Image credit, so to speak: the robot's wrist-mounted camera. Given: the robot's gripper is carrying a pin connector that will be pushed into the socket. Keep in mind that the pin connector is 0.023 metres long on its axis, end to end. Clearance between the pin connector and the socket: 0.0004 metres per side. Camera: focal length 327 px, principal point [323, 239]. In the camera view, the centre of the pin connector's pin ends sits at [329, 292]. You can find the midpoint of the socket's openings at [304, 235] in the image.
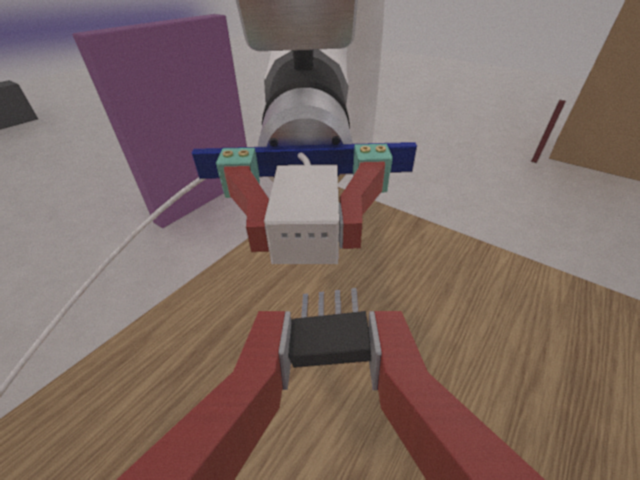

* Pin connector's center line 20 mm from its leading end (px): [329, 350]
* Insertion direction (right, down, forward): [0.01, -0.65, 0.76]
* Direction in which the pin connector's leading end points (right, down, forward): [0.01, -0.65, 0.76]
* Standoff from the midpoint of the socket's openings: 28 mm
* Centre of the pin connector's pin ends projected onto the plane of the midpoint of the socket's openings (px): [329, 234]

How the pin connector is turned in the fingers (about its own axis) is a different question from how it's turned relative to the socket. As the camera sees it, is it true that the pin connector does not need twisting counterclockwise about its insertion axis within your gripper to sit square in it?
Yes

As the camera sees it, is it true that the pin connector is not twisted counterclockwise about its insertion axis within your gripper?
No

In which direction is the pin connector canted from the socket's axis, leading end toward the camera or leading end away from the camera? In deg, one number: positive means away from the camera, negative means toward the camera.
+1

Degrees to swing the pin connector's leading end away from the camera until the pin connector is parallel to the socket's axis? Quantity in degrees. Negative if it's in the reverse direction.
-1

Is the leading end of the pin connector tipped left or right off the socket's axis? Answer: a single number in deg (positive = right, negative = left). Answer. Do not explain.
0

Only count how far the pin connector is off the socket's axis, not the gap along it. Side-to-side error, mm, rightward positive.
9 mm

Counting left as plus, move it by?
9 mm

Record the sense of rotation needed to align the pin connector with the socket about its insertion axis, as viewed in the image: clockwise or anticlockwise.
clockwise

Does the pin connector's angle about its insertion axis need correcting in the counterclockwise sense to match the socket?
No.
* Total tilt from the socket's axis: 1°
